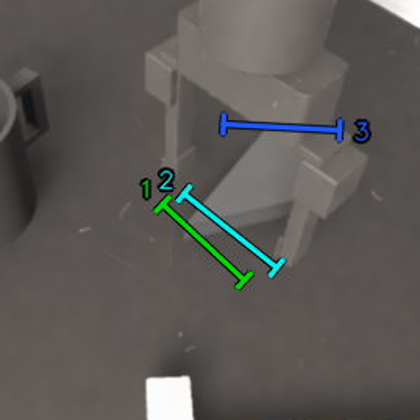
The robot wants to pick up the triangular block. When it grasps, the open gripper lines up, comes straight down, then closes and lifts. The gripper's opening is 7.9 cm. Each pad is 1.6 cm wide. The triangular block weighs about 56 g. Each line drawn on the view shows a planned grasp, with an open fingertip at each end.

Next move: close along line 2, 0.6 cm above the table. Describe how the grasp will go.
It's held firmly, and lifts cleanly.
